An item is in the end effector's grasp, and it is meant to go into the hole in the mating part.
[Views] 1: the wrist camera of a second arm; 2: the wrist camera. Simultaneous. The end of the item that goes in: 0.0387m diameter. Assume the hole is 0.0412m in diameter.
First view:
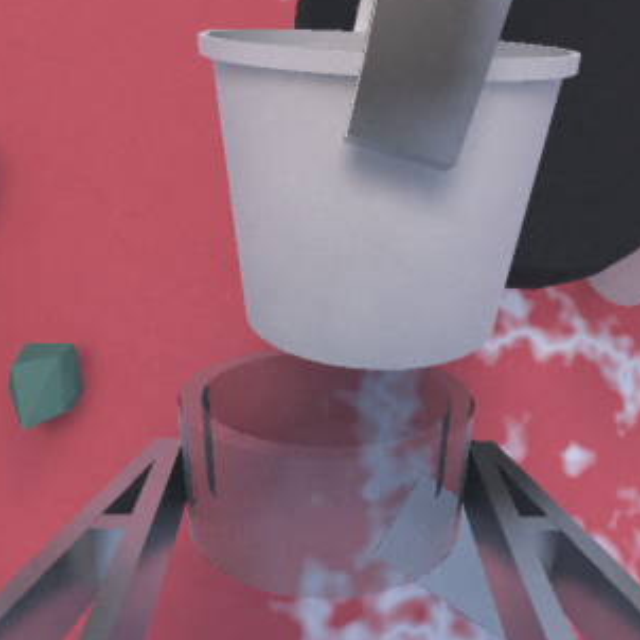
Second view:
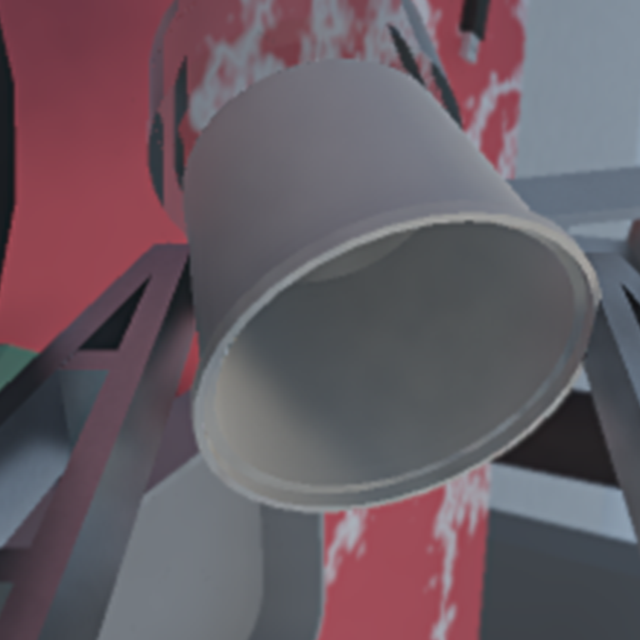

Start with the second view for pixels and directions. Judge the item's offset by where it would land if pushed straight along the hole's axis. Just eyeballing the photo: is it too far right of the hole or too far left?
It's too far right.
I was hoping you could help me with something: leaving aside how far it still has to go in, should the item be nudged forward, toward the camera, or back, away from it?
back
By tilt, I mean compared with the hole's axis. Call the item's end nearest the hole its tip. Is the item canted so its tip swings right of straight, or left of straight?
Left
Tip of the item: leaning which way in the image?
Left
